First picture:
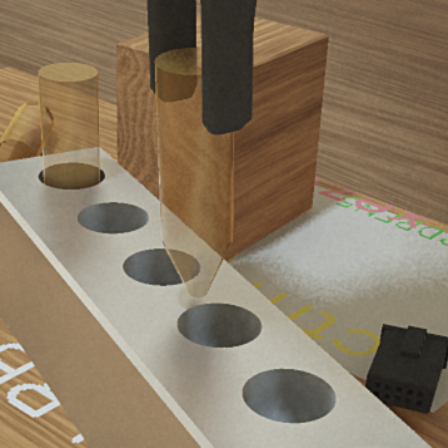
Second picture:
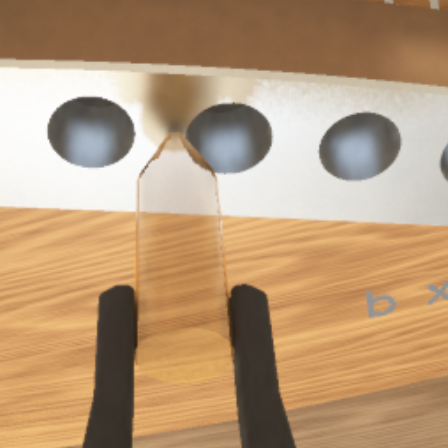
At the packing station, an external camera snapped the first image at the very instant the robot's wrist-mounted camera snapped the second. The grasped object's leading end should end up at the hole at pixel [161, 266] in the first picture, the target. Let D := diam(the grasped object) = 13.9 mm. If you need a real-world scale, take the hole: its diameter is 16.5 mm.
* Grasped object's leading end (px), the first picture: (198, 293)
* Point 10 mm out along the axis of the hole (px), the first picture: (162, 223)
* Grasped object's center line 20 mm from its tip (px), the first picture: (196, 202)
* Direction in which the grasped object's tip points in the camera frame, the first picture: [0.01, 0.83, 0.56]
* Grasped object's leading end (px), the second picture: (175, 139)
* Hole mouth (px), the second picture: (91, 133)
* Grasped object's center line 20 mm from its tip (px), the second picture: (178, 216)
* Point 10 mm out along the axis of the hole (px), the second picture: (87, 166)
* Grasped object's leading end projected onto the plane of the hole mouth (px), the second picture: (174, 134)
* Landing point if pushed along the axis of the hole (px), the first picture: (197, 299)
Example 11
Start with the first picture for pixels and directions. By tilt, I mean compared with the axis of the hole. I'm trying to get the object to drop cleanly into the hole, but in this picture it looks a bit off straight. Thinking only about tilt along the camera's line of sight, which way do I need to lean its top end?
Away from the camera
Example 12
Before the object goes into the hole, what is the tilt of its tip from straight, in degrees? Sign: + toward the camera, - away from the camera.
-2°
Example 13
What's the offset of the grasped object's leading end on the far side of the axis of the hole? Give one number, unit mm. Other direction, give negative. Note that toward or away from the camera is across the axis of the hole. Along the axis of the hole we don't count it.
-13.5
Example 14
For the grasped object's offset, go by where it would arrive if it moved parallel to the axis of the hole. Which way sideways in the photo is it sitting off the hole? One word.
right
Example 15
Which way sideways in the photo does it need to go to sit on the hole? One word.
left
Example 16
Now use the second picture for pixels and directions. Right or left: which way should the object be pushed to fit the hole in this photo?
It should be pushed to the left.
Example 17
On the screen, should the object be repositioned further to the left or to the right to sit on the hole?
It should be repositioned further to the left.
